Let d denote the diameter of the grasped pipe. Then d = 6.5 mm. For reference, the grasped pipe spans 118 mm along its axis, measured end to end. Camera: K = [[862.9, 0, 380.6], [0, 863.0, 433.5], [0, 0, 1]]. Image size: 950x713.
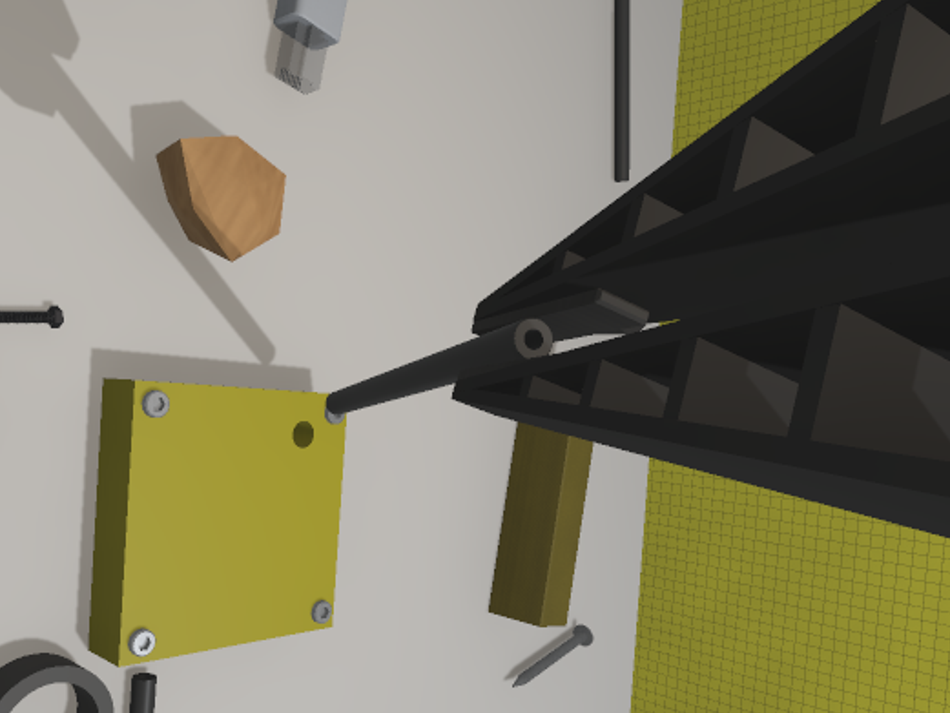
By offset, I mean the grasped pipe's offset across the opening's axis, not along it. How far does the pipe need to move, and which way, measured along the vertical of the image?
9.7 mm toward the bottom
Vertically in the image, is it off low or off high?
High
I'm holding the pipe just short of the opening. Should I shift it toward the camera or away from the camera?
I should shift it toward the camera.
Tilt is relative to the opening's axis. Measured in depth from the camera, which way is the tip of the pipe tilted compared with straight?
Away from the camera
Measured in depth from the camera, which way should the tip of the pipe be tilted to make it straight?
Toward the camera
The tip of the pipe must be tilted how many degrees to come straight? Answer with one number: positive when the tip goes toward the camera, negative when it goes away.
+29°
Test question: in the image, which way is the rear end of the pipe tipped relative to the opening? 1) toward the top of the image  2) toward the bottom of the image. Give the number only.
1
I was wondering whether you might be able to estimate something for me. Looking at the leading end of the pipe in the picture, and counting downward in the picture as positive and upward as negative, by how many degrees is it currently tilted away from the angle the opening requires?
+5°
